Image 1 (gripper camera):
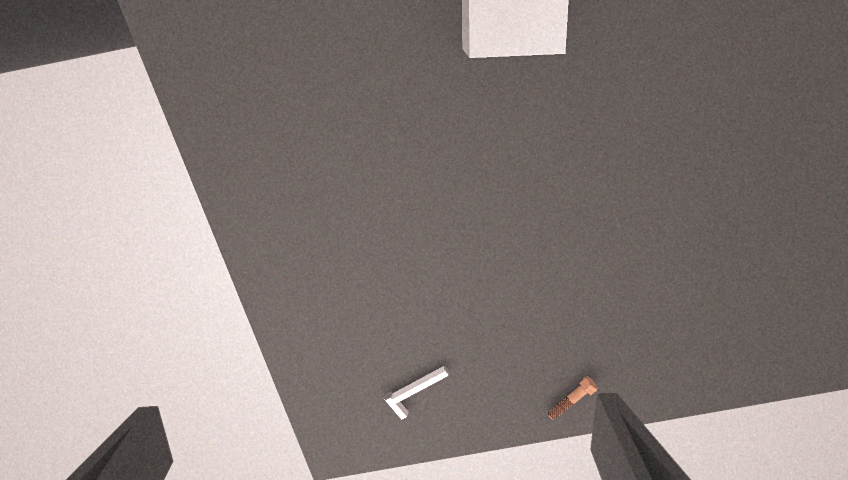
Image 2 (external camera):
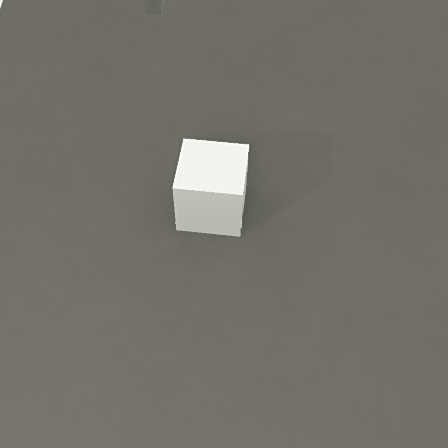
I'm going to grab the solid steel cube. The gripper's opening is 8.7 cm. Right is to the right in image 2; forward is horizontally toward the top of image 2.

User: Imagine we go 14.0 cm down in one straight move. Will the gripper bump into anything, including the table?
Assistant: No
